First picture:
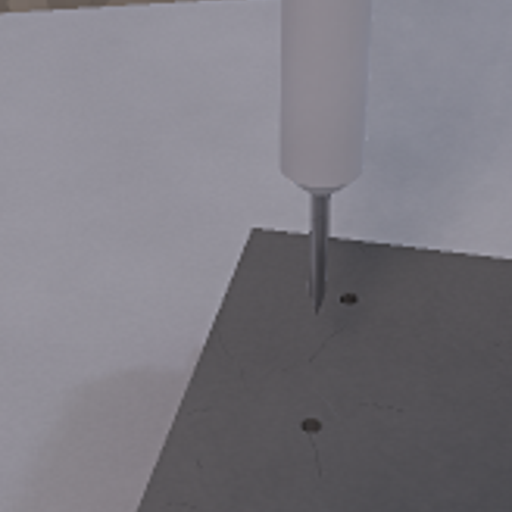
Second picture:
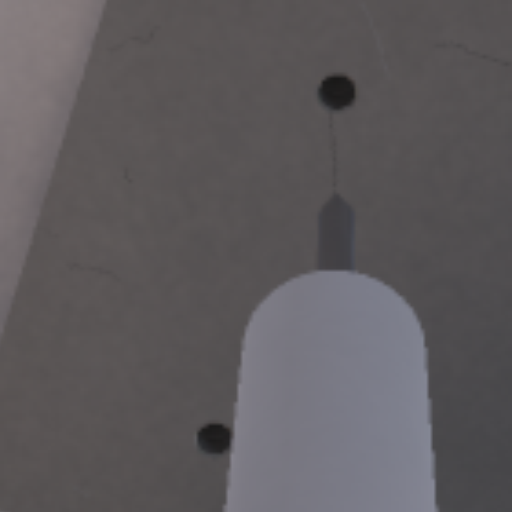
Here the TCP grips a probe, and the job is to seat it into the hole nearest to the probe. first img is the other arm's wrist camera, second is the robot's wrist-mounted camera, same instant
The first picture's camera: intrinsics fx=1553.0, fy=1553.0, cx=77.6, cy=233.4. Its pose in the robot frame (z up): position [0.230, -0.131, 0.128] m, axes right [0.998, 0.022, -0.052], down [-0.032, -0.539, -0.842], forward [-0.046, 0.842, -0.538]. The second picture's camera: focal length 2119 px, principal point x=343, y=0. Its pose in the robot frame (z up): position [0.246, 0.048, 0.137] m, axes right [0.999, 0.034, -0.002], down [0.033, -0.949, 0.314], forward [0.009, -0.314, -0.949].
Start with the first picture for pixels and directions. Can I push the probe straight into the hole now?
Yes. It's lined up and straight, so slide it straight in.
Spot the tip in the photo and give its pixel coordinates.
x=316, y=313
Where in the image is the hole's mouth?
x=311, y=425
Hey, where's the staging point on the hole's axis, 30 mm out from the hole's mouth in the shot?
x=320, y=193
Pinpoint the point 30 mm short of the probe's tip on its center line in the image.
x=325, y=55
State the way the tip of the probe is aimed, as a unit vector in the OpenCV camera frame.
[0.05, 0.84, 0.54]
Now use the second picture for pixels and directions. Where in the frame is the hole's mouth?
x=336, y=93
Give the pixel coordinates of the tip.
x=337, y=196
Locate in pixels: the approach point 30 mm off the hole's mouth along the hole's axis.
x=333, y=319
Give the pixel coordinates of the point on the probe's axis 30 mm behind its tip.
x=331, y=494
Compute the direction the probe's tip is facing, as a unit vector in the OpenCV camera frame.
[0.00, -0.31, 0.95]
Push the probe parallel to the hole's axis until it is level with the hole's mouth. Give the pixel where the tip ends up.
x=338, y=95
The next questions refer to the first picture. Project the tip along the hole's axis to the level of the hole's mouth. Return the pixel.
x=312, y=425
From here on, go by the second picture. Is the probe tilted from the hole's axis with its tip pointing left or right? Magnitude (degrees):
Right, 0.2°
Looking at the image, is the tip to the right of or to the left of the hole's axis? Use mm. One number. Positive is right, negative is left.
0.1
